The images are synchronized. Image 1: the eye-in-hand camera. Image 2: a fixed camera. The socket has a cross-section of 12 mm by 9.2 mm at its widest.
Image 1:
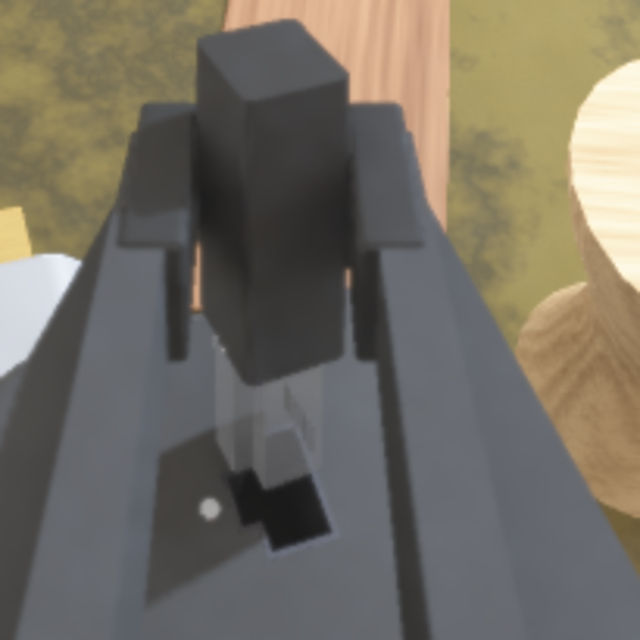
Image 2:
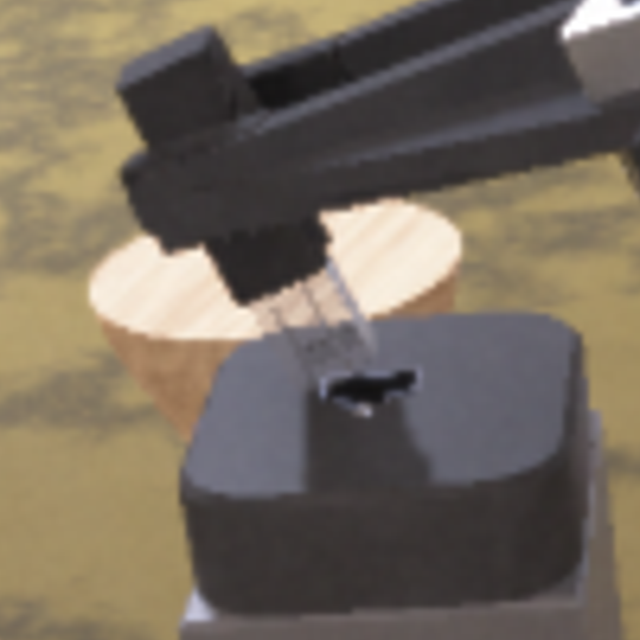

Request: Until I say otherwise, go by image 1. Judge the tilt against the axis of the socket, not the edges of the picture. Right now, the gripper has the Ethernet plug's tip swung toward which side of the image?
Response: Right
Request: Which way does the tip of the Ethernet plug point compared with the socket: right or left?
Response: Right
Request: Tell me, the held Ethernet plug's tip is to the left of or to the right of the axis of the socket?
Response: Left
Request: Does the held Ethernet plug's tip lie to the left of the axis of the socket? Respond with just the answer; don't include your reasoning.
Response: Yes
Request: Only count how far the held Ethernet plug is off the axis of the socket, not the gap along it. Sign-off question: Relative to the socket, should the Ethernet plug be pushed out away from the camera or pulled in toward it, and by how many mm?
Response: In toward the camera, 3 mm
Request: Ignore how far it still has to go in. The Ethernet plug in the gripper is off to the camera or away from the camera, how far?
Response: Away from the camera, 3 mm.
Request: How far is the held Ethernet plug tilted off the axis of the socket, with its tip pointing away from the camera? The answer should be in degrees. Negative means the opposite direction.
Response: -15
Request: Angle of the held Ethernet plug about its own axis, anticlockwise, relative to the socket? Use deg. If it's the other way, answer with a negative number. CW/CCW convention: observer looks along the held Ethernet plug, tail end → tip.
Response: 3
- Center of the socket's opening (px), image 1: (283, 487)
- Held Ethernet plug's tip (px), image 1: (271, 442)
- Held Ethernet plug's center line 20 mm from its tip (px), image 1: (271, 294)
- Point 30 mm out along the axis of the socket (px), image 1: (330, 343)
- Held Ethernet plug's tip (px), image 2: (338, 368)
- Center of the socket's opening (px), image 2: (370, 385)
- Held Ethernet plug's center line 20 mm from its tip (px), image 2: (268, 242)
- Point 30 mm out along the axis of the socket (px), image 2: (341, 174)
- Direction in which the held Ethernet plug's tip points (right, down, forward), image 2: [0.44, 0.80, 0.41]
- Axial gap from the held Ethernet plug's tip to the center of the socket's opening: 3 mm
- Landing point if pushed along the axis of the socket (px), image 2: (341, 388)
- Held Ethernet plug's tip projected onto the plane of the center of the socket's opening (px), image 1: (267, 455)
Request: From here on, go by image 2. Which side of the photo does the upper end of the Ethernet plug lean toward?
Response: The left.
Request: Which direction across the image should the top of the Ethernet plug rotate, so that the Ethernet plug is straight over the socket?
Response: Right
